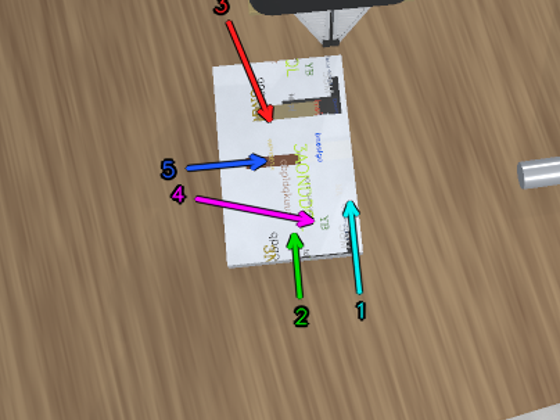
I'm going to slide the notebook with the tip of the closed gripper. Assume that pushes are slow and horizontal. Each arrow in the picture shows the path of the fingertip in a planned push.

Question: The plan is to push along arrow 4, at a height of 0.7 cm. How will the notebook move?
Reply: It slides, and turns counterclockwise by about 40° (seen from above).
